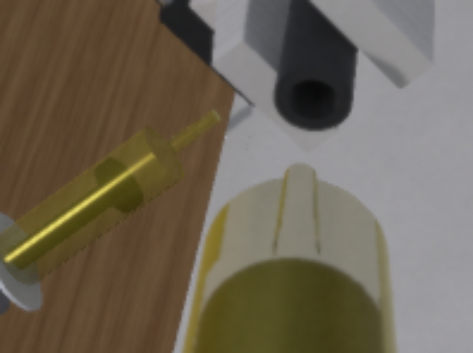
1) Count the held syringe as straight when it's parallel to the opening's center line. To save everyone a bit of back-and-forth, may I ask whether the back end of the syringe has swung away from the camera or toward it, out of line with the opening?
Toward
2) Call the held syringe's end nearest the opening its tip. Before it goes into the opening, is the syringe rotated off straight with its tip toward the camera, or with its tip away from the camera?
It's rotated with its tip away from the camera.
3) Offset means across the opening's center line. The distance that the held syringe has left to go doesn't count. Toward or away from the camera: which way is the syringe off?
Toward the camera
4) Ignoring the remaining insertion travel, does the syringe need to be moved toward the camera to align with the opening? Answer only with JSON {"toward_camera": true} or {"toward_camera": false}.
{"toward_camera": false}
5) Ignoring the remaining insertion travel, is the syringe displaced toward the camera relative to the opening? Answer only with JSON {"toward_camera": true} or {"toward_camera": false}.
{"toward_camera": true}
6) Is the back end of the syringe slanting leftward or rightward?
It slants rightward.
